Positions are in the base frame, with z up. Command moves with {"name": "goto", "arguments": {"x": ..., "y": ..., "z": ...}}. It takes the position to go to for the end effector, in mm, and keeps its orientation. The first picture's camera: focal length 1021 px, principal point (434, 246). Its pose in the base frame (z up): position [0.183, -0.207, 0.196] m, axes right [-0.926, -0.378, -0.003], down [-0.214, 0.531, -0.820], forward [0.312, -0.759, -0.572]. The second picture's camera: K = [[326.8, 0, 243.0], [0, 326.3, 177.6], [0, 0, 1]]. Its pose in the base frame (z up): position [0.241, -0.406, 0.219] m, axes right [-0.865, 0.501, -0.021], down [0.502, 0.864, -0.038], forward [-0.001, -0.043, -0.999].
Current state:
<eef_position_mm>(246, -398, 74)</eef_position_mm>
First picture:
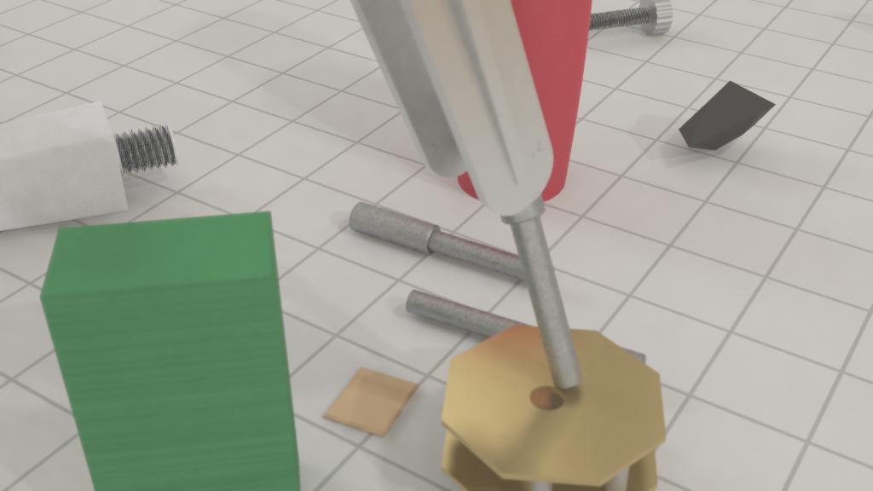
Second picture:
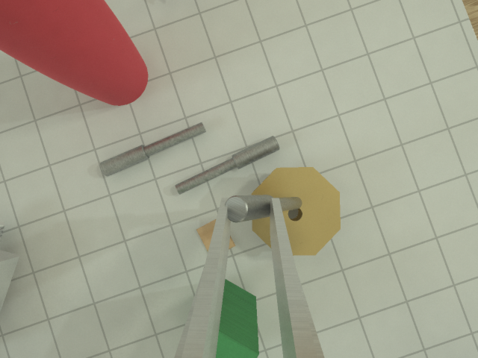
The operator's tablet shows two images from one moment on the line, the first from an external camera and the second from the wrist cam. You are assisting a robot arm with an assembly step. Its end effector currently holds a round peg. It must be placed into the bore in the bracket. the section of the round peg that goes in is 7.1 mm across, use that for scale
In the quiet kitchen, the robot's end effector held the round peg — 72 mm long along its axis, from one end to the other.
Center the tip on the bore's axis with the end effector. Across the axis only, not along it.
{"name": "goto", "arguments": {"x": 249, "y": -393, "z": 74}}
